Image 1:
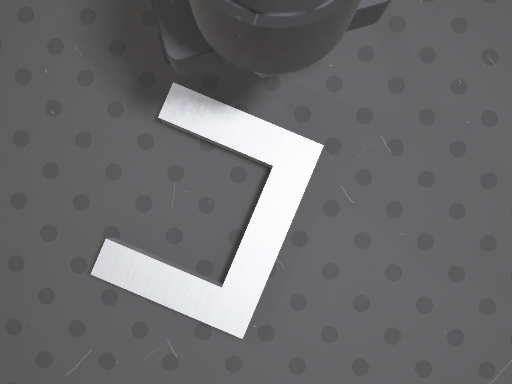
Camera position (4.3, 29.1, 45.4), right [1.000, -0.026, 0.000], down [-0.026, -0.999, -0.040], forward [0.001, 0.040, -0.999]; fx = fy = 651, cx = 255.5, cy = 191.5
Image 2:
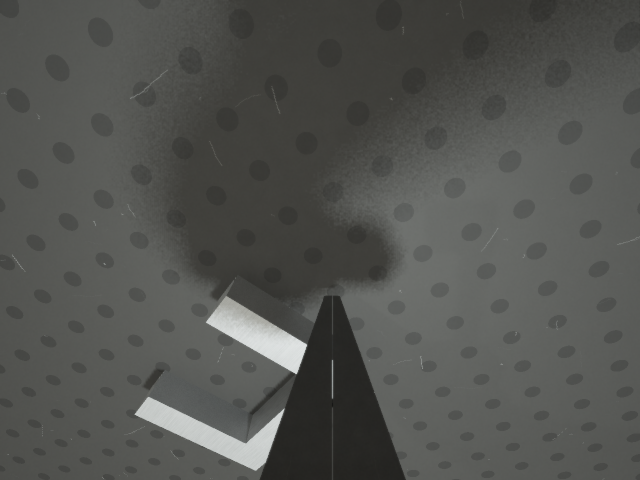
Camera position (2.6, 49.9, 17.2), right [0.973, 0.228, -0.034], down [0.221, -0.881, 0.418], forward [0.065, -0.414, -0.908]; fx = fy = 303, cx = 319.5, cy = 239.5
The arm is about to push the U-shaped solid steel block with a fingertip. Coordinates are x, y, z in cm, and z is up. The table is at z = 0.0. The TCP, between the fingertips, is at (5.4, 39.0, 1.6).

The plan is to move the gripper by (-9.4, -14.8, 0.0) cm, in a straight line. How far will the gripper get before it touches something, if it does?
About 2.7 cm

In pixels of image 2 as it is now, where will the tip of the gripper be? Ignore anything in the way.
(172, 423)

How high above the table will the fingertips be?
1.6 cm

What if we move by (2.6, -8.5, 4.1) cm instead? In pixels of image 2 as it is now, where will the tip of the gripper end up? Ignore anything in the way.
(339, 459)

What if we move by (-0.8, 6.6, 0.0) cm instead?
(348, 196)
